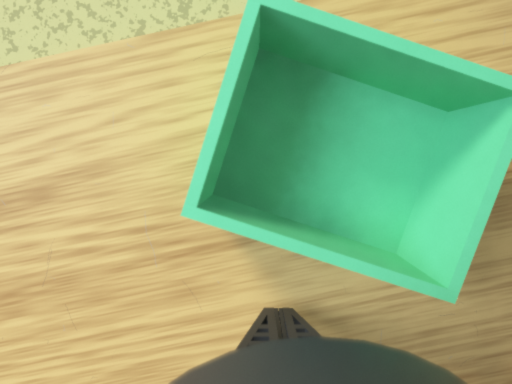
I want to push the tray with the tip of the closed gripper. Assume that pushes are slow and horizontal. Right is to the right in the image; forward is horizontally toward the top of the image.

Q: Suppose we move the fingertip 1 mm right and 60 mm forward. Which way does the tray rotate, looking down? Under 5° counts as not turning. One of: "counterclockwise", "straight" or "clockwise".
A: clockwise
